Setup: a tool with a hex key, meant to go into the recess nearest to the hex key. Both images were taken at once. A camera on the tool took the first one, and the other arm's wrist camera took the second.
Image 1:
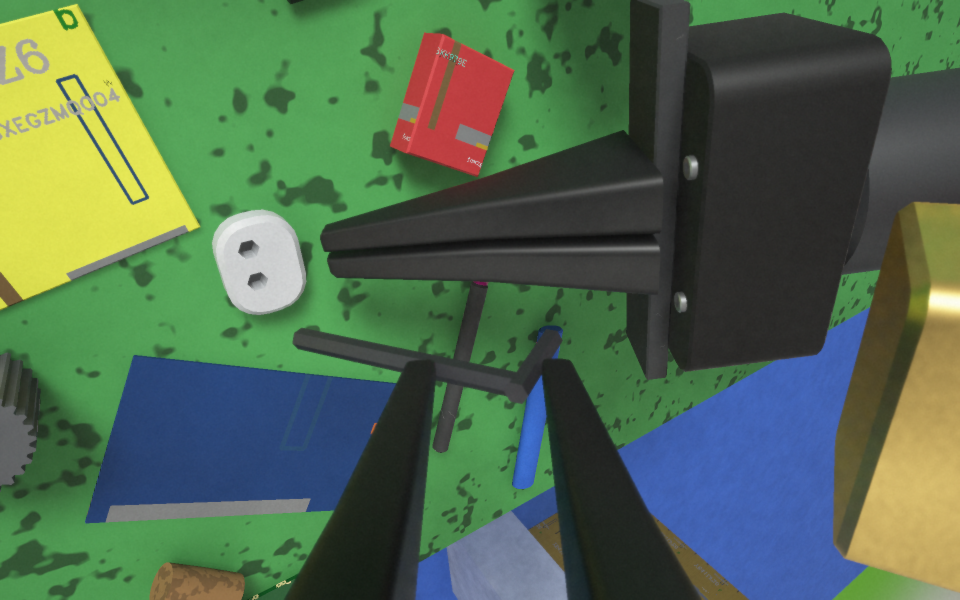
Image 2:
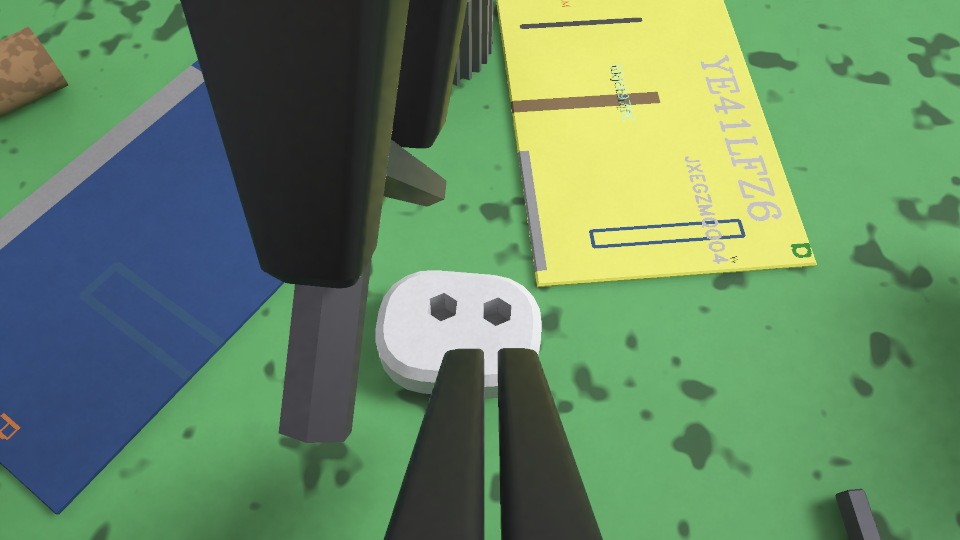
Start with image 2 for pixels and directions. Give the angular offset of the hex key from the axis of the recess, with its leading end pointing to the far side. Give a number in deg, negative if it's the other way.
33
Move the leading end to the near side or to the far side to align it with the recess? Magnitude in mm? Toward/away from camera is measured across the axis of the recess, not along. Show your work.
Image 2: leading end at (429, 188), recess at (442, 306)
Image 1: leading end at (298, 338), recess at (257, 281)
Let g be the gap along the axis, d the offset away from image 2's camera, and s the offset to the right in image 2
s ≈ -0.4 mm
In image 2 it looks 16.0 mm out along the axis: 0.46 g + 0.89 d = 16.0
In image 1 it looks 0.6 mm across the axis (right is positive): -1.0 d + 0.09 s = 0.6
Solving: g = 36.0 mm, d = -0.6 mm
Final answer: 0.6 mm to the far side
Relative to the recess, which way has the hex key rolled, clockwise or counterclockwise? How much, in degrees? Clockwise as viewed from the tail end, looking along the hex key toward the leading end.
2° clockwise
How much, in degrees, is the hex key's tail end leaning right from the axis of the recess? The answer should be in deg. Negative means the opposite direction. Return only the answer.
-5
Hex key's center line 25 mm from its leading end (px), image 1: (391, 358)
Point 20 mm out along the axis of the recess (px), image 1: (276, 310)
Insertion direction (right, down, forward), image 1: [-0.53, -0.39, 0.75]
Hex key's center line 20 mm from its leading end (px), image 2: (411, 179)
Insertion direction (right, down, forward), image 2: [-0.01, 0.50, 0.86]
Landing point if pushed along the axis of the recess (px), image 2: (440, 310)
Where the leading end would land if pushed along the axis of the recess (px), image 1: (260, 281)
